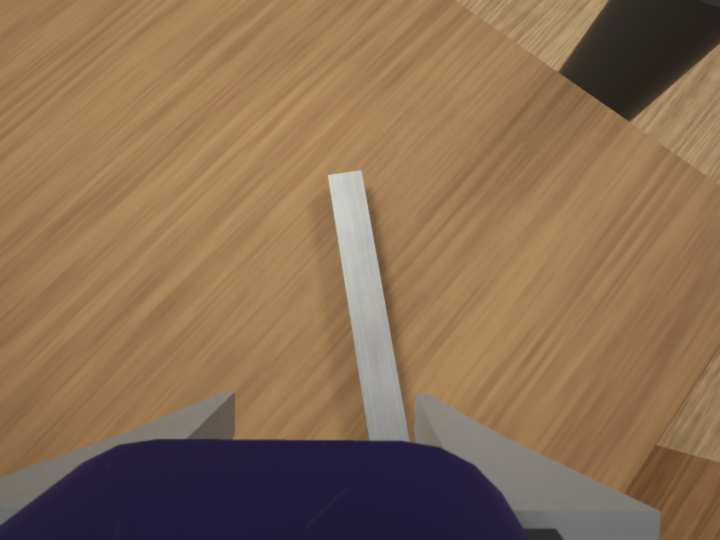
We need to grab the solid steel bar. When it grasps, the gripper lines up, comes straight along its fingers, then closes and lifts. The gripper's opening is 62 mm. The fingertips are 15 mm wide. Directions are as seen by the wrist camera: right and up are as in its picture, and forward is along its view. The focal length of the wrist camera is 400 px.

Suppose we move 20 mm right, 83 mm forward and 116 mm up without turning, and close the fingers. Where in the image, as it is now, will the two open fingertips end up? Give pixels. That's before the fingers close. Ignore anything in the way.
(318, 148) and (430, 149)

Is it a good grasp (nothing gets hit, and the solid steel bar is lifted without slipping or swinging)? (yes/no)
no

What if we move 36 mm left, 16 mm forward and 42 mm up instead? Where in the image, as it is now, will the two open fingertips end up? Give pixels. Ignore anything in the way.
(154, 289) and (316, 291)

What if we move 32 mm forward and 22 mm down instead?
(258, 437) and (404, 438)
